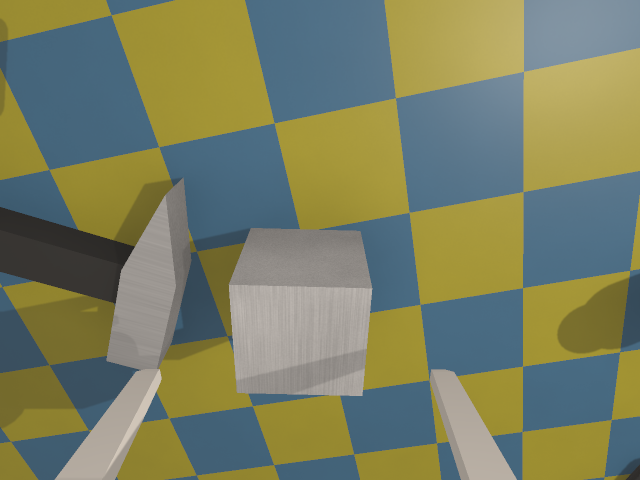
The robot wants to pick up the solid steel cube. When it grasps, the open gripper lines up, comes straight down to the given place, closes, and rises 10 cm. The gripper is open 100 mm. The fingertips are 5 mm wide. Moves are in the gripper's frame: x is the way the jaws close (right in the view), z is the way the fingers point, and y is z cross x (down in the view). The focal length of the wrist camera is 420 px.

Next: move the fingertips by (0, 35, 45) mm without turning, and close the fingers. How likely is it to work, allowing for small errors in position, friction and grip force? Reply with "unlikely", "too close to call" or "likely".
unlikely
